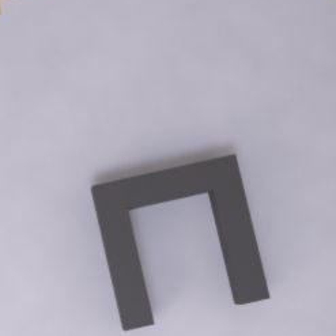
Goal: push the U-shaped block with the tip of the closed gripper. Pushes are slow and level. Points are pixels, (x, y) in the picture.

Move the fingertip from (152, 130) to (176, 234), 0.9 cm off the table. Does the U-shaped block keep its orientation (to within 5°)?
Yes
